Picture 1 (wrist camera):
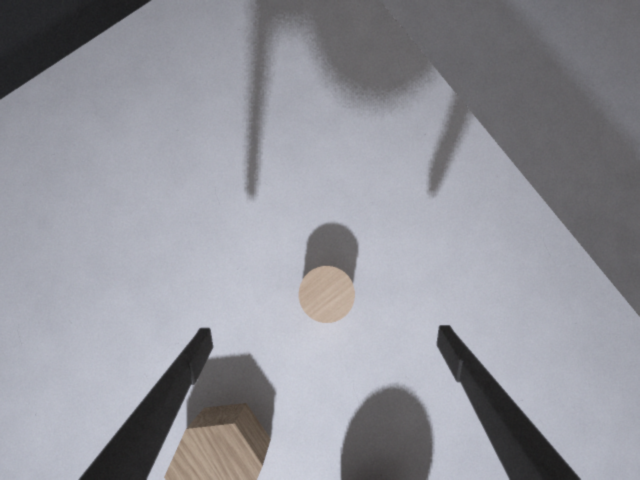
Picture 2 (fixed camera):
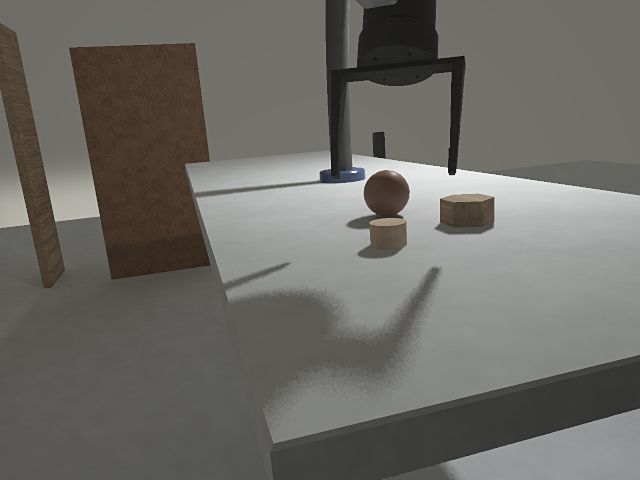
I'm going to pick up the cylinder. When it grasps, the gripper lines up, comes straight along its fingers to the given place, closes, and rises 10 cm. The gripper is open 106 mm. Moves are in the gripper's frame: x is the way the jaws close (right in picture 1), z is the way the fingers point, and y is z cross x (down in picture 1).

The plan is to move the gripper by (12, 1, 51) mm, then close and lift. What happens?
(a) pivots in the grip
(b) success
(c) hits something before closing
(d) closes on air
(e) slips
b

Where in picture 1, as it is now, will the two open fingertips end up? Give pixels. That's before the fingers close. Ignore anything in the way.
(258, 286) and (426, 284)

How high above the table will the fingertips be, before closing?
17 mm
